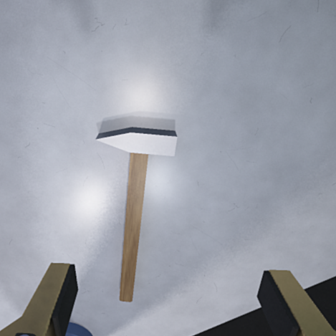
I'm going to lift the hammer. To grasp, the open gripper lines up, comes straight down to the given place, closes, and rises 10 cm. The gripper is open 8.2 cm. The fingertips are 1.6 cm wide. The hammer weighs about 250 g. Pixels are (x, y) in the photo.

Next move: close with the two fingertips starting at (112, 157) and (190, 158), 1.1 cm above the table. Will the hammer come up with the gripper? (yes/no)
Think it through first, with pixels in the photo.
Way in: clear.
The fingers overlap it by 1.0 cm from their tips.
Width at the pads: 4.4 cm
Once gripped, the pads press on it about 5° from head-on.
Weight: about 250 g
Center of mass: (141, 157), 0.8 cm horizontally from the middle of where it's gripped
The pads can hold that.
Answer: yes
